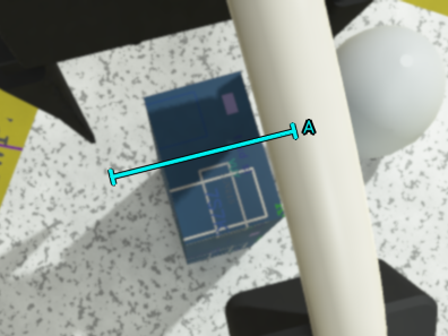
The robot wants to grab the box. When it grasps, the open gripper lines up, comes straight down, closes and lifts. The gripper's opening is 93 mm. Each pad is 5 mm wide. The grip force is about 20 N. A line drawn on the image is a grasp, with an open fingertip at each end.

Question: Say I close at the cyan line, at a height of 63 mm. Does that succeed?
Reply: Yes.
